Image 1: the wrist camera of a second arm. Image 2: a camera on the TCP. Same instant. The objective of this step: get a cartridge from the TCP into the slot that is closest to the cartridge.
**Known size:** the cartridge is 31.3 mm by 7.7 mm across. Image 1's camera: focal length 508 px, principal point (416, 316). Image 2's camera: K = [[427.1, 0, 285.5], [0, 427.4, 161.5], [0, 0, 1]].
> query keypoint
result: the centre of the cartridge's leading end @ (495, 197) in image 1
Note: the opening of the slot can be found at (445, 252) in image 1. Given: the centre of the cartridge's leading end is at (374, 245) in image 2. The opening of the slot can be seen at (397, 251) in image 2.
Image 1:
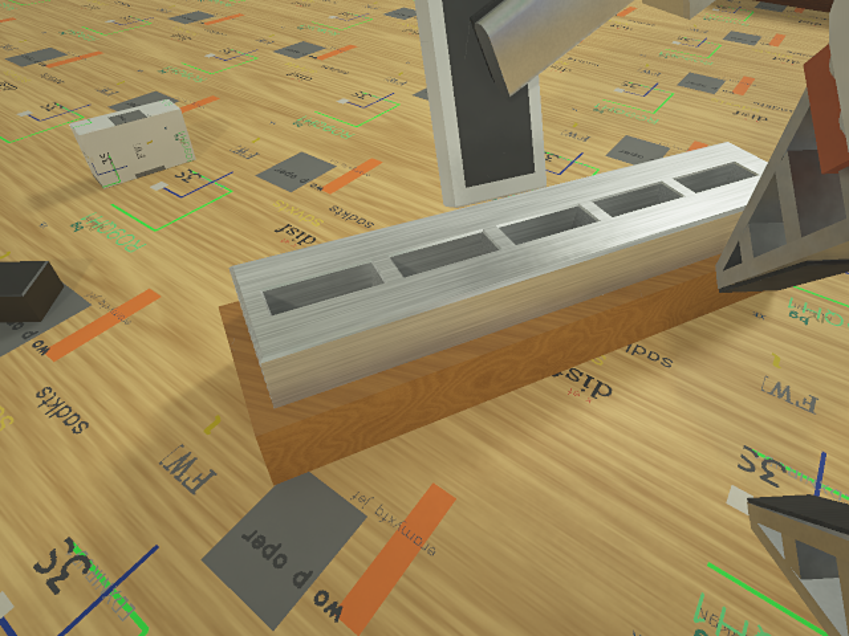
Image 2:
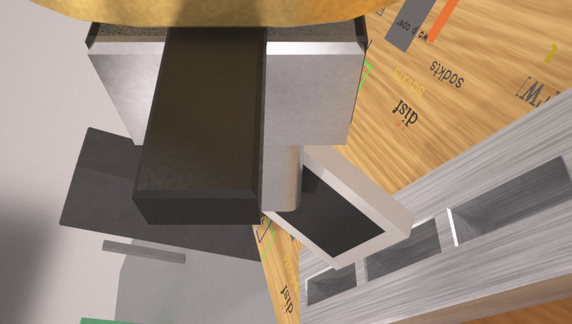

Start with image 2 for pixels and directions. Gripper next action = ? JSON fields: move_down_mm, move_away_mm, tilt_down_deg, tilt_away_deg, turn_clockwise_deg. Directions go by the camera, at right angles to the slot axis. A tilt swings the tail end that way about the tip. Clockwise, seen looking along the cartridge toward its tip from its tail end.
{"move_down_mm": 0.0, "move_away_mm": 13.8, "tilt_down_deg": 24, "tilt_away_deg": -12, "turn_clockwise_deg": 0}

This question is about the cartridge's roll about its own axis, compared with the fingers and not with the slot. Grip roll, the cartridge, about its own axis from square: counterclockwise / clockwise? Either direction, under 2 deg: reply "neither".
neither
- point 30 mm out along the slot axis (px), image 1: (451, 168)
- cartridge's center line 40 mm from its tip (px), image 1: (480, 49)
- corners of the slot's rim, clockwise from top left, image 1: (389, 255), (482, 230), (499, 248), (404, 276)
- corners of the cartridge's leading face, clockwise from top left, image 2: (345, 252), (414, 218), (409, 237), (339, 269)
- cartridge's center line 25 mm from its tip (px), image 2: (308, 192)
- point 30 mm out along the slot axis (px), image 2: (323, 234)
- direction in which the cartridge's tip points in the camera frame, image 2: [0.77, 0.62, 0.14]
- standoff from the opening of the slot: 21.1 mm
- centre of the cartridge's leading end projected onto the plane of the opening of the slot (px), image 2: (427, 258)
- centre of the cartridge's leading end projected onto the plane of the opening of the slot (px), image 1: (487, 253)

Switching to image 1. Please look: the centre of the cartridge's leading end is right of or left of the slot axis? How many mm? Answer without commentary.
right, 13.7 mm

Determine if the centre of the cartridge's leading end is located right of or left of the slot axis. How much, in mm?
right, 13.7 mm
